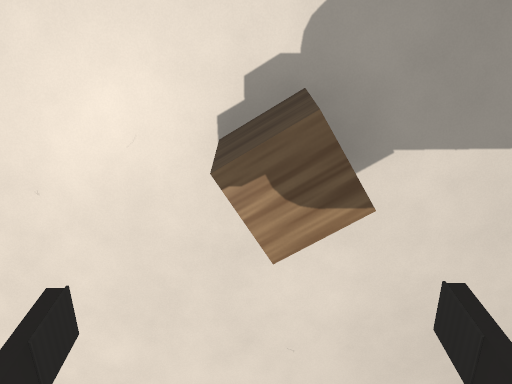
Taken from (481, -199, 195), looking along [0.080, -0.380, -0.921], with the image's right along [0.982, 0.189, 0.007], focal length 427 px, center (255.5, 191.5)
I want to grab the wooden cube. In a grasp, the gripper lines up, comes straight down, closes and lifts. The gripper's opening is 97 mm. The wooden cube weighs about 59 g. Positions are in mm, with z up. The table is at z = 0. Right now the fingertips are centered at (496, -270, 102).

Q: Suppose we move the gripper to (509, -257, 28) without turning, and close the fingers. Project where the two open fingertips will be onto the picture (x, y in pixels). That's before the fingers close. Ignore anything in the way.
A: (174, 176) and (406, 173)

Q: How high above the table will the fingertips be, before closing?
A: 28 mm

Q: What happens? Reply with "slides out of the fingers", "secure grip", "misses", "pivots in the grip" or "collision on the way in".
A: secure grip

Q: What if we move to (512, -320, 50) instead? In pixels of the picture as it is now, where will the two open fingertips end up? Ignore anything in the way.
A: (157, 331) and (384, 328)

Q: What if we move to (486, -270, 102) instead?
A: (37, 304) and (402, 300)

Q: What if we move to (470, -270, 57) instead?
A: (49, 218) and (319, 215)

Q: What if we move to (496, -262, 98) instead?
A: (80, 278) and (442, 274)

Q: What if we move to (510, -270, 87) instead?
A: (141, 286) and (462, 282)

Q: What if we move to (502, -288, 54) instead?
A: (138, 270) and (388, 267)

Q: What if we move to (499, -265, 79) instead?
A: (112, 251) and (423, 247)
